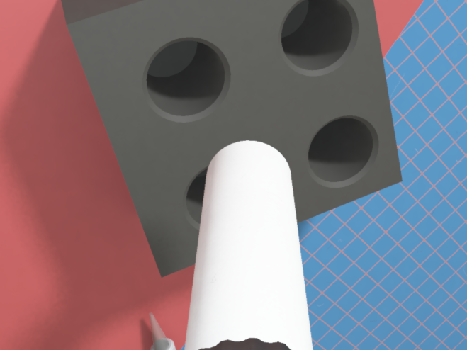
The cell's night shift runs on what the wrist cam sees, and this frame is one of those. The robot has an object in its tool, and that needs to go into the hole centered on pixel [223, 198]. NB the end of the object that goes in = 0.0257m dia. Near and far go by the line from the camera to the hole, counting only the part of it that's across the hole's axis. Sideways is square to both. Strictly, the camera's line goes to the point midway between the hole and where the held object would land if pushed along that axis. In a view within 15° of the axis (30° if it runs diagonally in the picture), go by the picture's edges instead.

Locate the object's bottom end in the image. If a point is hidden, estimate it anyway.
[248, 177]

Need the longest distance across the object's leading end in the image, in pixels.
76

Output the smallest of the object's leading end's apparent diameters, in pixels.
67

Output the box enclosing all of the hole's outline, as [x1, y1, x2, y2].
[187, 165, 257, 230]

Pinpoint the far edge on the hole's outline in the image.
[238, 224]

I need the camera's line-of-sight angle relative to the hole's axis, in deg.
34

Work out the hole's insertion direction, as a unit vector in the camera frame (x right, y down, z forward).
[-0.30, -0.35, 0.89]

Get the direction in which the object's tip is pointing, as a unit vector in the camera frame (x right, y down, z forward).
[0.00, -0.36, 0.93]

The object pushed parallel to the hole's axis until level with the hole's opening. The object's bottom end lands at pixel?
[218, 130]

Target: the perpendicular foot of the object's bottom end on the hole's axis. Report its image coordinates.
[252, 253]

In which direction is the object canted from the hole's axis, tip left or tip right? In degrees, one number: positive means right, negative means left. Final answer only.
15

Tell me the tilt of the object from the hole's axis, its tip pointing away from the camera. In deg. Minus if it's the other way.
8

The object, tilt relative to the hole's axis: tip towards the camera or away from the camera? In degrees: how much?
8° away

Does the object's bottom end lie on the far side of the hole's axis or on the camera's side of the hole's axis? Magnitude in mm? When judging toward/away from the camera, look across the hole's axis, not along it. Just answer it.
25.5 mm to the camera's side

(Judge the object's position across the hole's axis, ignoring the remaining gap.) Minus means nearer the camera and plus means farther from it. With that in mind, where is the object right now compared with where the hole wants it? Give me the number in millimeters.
-25.5 mm
